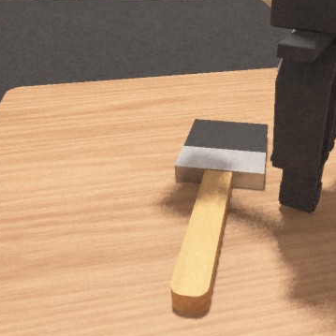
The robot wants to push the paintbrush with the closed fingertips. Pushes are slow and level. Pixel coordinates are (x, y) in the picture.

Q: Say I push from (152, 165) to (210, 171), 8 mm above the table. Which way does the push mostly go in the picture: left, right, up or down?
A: right

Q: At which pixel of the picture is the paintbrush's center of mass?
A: (219, 172)

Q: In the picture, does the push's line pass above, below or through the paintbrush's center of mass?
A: Through it

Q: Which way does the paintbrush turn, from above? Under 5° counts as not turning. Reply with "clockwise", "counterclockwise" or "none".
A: none
